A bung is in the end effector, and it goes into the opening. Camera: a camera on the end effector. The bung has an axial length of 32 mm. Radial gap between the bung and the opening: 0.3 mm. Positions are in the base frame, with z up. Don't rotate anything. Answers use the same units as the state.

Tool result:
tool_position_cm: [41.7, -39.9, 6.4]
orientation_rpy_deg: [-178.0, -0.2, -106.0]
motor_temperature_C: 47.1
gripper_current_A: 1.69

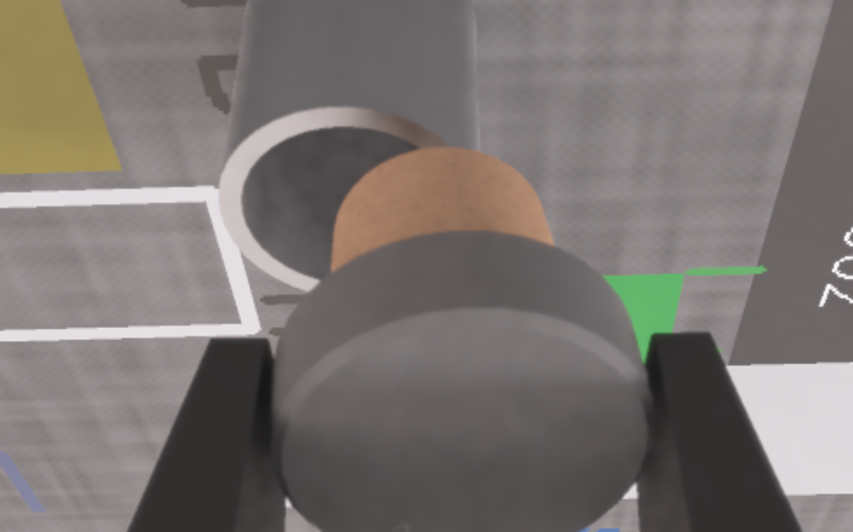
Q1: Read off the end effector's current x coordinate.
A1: 41.7 cm
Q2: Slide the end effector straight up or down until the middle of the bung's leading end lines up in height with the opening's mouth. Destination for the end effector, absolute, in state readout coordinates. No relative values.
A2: [41.7, -39.9, 5.5]
